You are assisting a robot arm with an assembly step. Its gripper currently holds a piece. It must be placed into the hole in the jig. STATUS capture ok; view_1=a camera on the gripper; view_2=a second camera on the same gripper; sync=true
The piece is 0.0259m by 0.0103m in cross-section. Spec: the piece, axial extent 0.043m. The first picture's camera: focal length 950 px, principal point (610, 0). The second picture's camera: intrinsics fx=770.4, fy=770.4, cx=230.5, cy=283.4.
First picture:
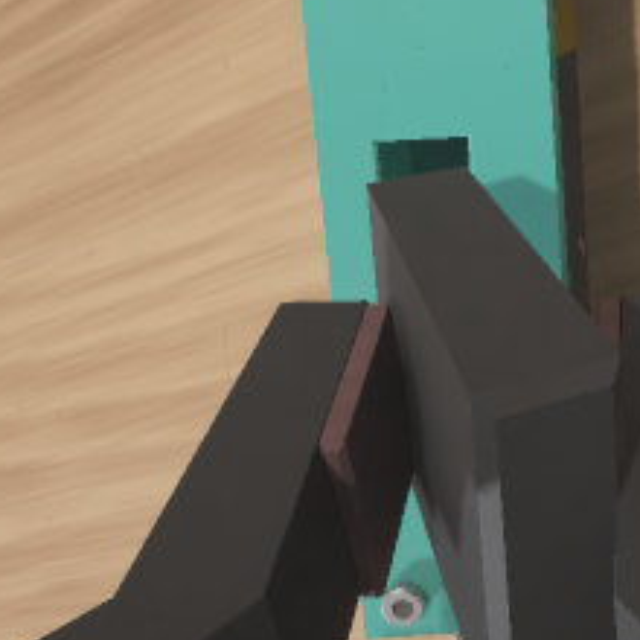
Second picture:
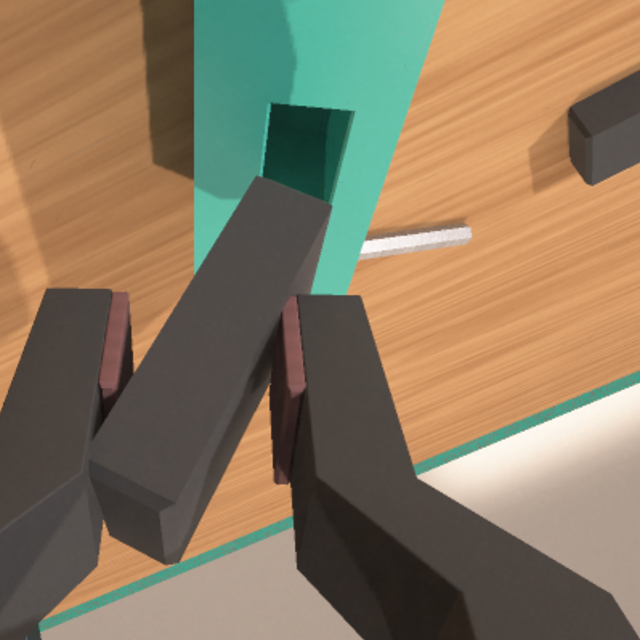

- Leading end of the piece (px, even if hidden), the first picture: (424, 285)
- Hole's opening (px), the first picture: (430, 245)
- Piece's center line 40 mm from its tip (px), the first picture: (550, 534)
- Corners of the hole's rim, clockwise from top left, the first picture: (376, 142), (467, 137), (482, 343), (394, 348)
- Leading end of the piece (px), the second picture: (286, 243)
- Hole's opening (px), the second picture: (299, 172)
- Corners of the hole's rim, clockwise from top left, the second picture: (270, 105), (351, 112), (323, 228), (256, 222)
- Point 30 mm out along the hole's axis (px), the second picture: (289, 358)
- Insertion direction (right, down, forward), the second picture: [0.09, -0.85, 0.52]
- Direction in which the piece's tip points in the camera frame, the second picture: [0.44, -0.75, 0.49]
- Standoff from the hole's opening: 12.2 mm
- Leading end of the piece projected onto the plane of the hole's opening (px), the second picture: (290, 175)
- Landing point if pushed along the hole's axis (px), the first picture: (440, 238)

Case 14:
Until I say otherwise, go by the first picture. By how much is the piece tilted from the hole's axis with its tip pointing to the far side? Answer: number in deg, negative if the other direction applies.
7.2

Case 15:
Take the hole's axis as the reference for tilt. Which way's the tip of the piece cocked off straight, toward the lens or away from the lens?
Away

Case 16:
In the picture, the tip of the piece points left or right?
left

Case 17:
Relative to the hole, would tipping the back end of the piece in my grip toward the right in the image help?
No

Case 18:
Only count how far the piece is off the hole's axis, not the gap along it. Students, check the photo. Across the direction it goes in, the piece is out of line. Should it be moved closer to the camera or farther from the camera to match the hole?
Farther

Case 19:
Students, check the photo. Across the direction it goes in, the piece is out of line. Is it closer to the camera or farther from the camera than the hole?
Closer

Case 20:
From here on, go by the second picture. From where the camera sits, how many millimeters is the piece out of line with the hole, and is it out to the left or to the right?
1.2 mm, to the left
